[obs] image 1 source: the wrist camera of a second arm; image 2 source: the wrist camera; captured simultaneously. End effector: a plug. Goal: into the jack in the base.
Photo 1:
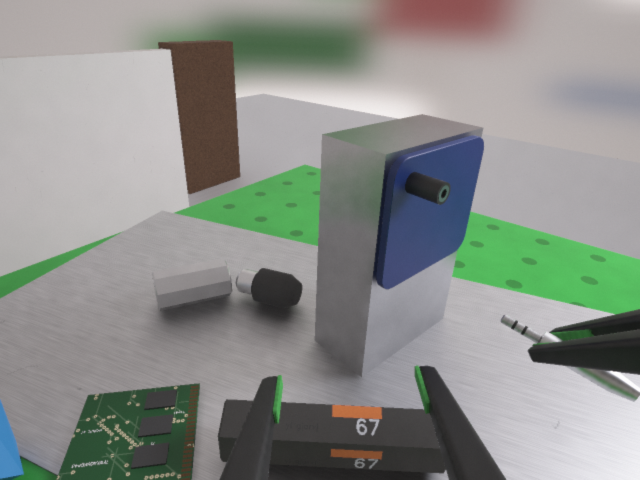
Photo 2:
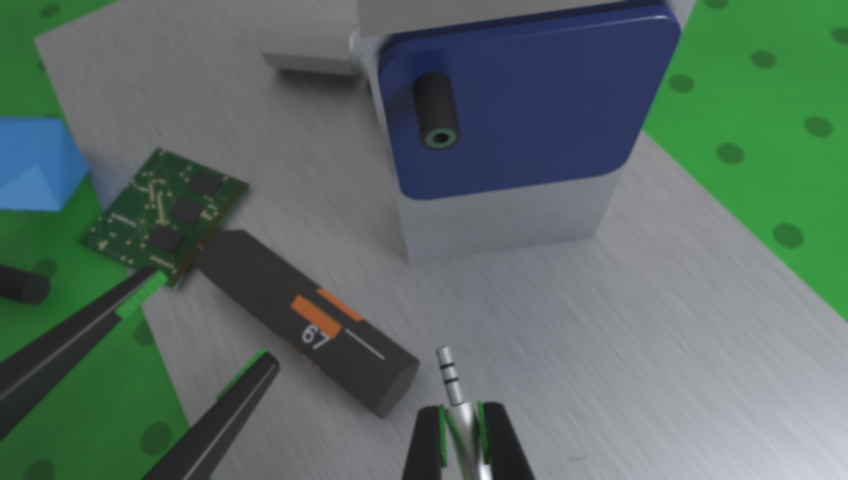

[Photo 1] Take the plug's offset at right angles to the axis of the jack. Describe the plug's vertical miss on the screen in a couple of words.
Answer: Too far down

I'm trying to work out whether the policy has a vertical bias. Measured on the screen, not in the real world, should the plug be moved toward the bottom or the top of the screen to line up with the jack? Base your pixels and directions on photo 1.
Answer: Top

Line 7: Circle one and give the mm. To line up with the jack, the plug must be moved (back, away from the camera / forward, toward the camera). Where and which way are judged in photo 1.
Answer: Forward, toward the camera, 12.1 mm

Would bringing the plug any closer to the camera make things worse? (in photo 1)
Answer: No

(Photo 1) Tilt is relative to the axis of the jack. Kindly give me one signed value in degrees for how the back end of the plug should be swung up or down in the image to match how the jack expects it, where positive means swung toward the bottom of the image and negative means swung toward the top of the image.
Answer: -4°

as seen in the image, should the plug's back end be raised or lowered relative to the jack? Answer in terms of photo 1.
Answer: it should be raised.

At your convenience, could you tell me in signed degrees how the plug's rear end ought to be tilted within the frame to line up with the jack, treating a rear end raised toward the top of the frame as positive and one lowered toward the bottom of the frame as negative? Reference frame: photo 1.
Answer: +4°

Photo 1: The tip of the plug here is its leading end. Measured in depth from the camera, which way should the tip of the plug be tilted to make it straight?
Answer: Away from the camera
